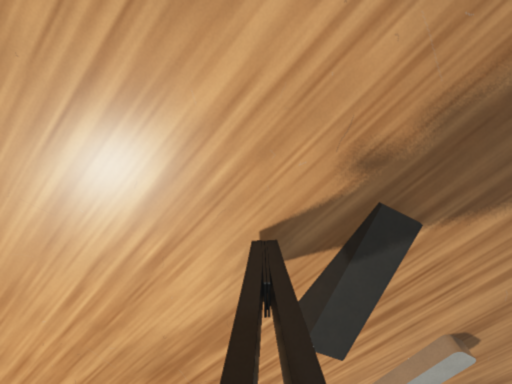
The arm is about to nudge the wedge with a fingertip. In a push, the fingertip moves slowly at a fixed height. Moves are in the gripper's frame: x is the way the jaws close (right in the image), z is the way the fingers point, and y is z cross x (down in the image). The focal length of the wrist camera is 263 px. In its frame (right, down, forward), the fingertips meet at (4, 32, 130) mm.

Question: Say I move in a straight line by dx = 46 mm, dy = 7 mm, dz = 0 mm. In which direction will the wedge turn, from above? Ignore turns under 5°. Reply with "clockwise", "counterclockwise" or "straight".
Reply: clockwise

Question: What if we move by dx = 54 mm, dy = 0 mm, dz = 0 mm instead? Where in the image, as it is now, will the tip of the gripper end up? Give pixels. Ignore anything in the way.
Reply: (373, 253)
